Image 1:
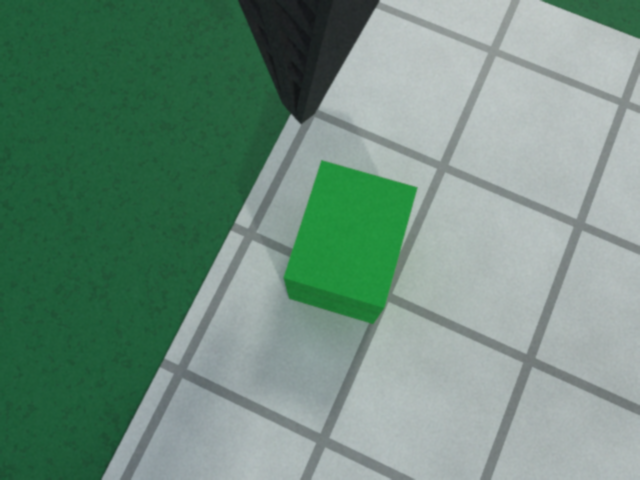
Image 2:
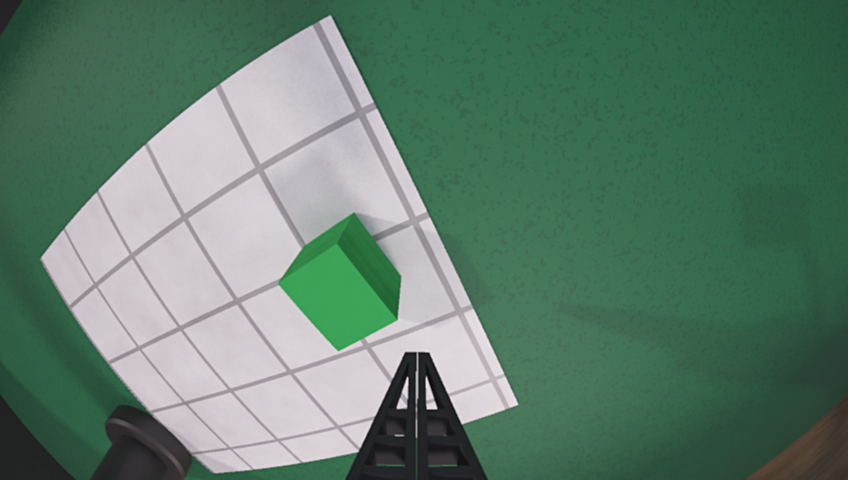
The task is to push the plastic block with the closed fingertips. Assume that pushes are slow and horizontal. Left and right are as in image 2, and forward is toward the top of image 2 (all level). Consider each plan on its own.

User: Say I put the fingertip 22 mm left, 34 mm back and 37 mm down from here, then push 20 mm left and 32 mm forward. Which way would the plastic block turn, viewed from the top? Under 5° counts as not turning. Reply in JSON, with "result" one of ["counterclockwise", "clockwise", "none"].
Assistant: {"result": "clockwise"}

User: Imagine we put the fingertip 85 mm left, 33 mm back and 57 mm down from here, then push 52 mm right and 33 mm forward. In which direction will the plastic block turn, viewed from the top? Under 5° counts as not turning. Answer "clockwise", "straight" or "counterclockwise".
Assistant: counterclockwise

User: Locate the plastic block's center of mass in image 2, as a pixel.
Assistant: [345, 280]

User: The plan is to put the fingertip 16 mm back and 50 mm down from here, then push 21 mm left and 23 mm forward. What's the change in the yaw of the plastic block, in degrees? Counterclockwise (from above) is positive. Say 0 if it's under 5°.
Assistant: 18

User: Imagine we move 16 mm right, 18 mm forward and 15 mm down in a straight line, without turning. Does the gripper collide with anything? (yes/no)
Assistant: no

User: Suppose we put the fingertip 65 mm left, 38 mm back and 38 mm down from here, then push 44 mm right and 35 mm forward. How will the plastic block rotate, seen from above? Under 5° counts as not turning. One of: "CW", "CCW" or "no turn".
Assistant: CCW

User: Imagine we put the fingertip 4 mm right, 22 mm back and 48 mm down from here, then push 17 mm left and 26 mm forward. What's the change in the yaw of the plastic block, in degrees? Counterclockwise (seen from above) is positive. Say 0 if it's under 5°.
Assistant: 18

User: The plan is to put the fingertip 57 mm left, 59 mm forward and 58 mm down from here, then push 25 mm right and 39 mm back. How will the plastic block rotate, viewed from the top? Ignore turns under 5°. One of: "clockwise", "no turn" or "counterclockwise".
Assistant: clockwise

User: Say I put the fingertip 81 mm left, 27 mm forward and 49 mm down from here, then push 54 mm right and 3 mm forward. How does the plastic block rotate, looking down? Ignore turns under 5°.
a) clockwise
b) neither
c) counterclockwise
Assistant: a

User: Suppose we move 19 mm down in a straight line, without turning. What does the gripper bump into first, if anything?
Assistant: Nothing

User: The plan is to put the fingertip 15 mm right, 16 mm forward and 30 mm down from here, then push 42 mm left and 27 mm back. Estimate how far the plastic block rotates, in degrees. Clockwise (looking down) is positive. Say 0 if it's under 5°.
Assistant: 48

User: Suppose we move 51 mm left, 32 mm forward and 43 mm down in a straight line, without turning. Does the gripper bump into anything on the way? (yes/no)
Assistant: yes

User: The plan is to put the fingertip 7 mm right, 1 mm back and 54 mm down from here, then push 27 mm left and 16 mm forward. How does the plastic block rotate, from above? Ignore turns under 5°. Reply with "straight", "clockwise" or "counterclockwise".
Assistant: counterclockwise
